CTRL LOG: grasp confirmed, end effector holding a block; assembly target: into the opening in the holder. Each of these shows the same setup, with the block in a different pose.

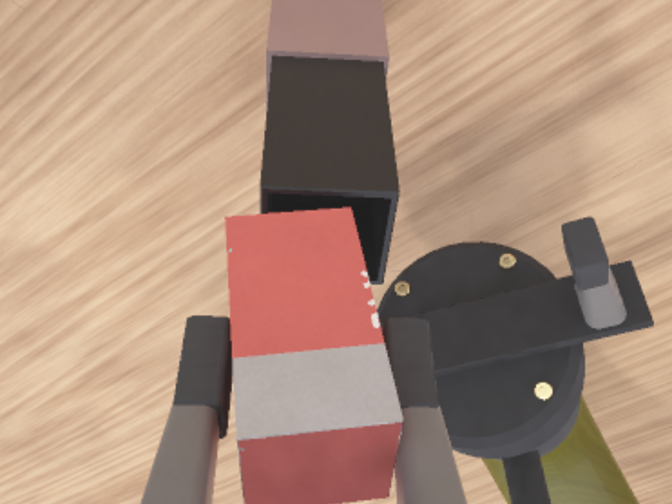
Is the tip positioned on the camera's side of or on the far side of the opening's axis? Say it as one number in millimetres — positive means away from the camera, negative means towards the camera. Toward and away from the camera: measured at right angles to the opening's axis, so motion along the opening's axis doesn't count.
-3
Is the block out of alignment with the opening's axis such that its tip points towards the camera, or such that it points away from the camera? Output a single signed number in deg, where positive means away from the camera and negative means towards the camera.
0.5
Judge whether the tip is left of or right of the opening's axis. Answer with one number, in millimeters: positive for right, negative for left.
-7
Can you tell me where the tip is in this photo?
(289,255)
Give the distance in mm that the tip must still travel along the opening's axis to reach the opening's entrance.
8 mm

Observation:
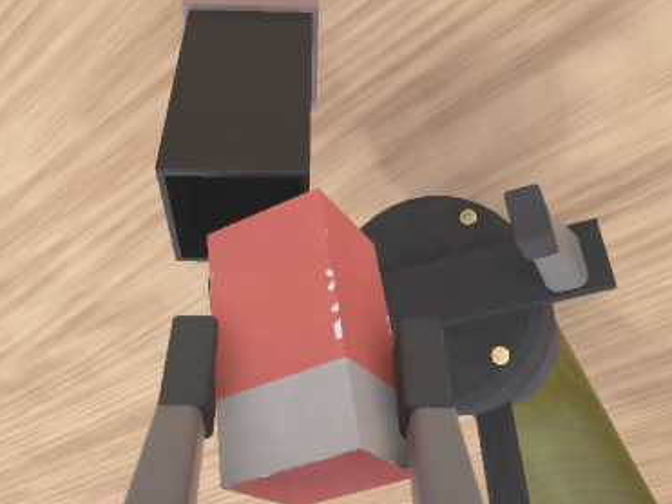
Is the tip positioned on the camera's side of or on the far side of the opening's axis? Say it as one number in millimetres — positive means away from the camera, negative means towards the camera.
1
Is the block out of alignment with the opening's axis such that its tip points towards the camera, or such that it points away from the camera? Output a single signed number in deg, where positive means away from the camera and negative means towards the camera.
-5.1
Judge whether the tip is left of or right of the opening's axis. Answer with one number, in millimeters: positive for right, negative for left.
11
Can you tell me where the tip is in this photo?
(293,238)
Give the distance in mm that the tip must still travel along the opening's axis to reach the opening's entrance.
3 mm

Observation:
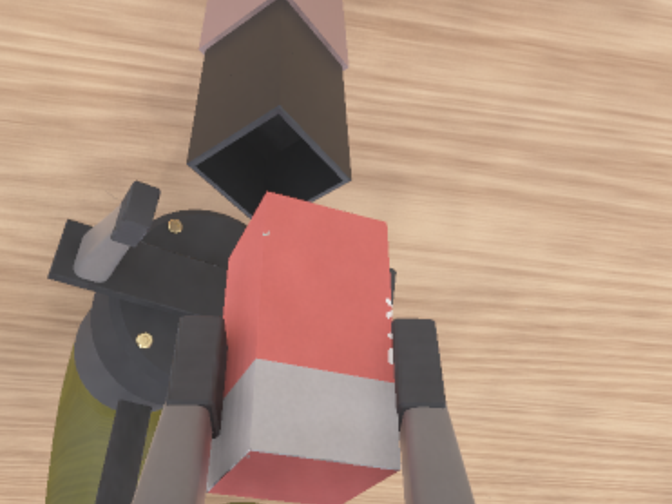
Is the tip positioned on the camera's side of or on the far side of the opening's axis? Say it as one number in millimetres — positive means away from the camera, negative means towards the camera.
-10
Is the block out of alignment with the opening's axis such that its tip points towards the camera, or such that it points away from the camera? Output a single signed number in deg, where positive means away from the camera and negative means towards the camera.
-9.0
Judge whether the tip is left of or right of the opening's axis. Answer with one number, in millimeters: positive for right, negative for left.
7
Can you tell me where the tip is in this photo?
(305,240)
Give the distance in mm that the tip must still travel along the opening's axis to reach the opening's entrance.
31 mm

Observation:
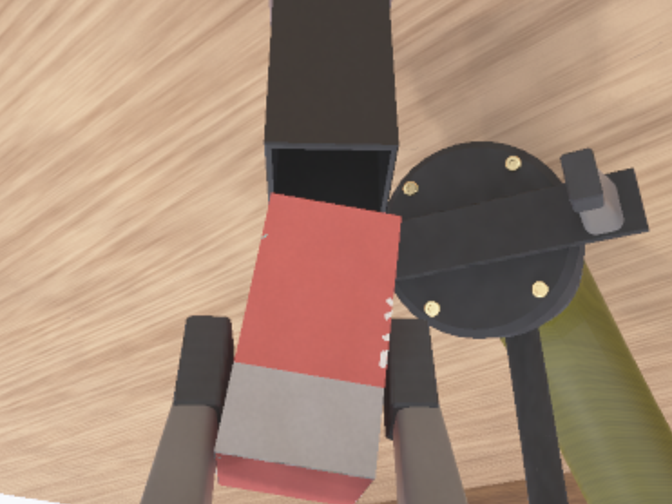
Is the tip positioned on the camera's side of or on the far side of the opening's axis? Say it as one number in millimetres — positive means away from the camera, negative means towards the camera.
-10
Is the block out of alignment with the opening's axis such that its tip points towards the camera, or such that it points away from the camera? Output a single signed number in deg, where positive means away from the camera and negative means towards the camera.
0.2
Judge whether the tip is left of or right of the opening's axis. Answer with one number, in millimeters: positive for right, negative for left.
0
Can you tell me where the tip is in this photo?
(329,237)
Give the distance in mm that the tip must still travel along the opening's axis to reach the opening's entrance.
20 mm

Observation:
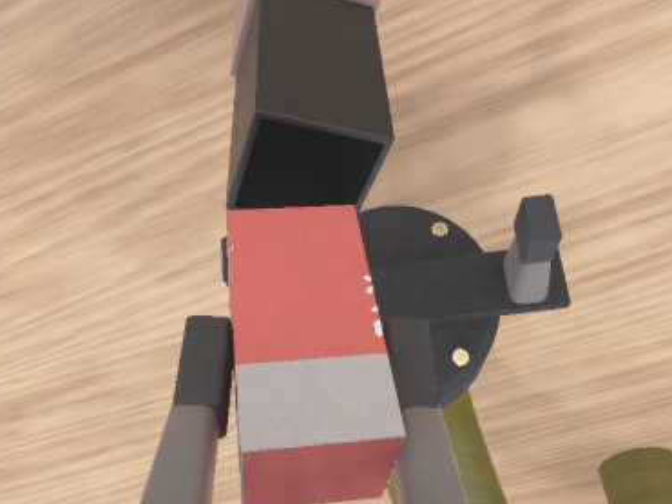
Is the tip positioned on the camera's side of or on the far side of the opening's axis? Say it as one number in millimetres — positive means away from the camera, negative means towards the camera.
7
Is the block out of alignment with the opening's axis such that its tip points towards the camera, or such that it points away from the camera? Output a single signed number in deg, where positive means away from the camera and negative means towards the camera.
-1.7
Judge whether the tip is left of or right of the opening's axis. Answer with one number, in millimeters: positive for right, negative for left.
-4
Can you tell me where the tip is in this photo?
(288,248)
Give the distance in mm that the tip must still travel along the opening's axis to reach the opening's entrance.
13 mm

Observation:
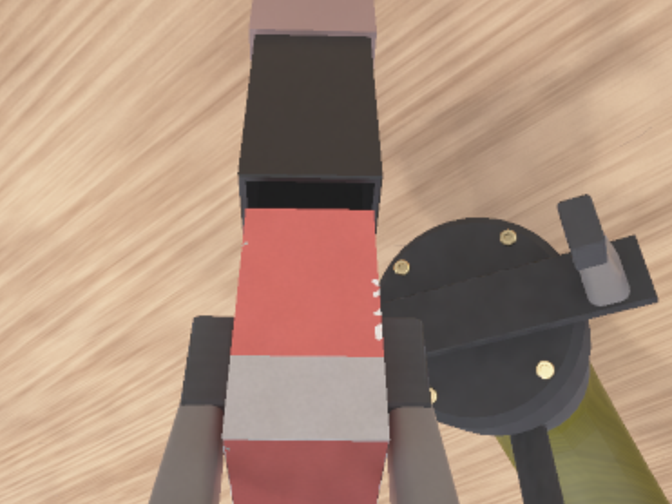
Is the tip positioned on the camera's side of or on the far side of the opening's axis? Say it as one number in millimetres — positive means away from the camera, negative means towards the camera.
0
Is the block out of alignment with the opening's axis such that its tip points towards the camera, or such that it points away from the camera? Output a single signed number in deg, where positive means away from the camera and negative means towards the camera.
0.0
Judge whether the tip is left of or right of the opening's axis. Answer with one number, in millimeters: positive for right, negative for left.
0
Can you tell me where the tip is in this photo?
(309,250)
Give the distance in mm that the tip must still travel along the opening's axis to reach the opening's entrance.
6 mm

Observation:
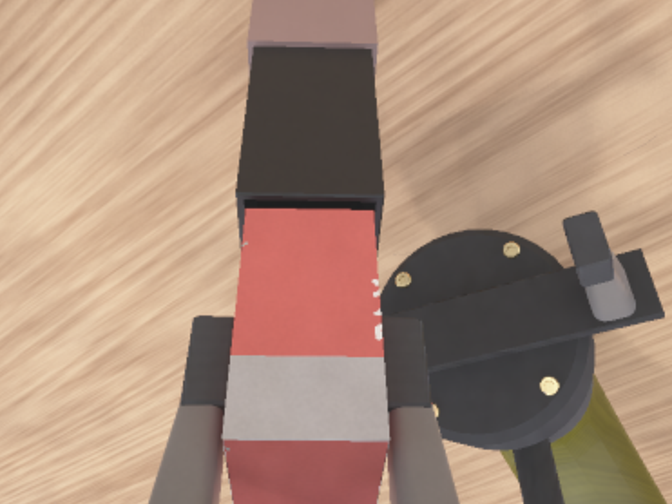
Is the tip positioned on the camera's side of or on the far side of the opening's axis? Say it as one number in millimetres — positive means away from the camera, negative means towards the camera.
0
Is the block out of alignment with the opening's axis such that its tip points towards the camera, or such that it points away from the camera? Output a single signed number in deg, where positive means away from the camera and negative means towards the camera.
0.0
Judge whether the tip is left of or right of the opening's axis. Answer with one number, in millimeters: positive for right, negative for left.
0
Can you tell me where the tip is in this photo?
(309,250)
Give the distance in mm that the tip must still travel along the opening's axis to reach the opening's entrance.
1 mm

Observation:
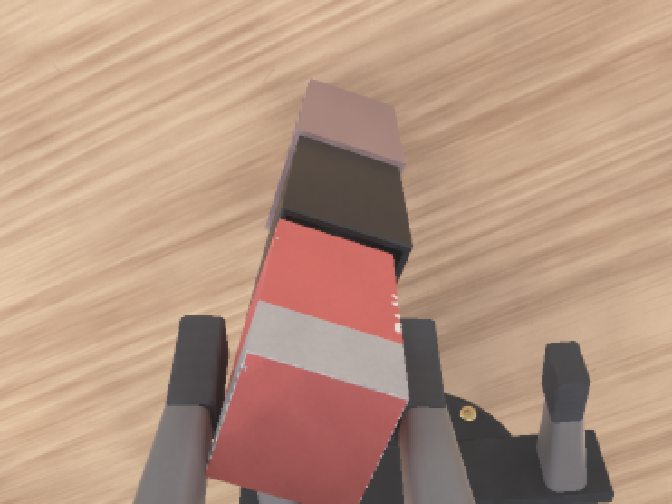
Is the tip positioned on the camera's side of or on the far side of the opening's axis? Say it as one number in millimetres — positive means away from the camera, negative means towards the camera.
-1
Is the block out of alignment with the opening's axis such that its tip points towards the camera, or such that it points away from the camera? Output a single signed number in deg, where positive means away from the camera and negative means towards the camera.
0.0
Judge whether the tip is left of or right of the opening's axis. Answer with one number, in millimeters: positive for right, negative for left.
-2
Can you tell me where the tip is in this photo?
(317,286)
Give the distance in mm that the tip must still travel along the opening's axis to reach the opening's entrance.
3 mm
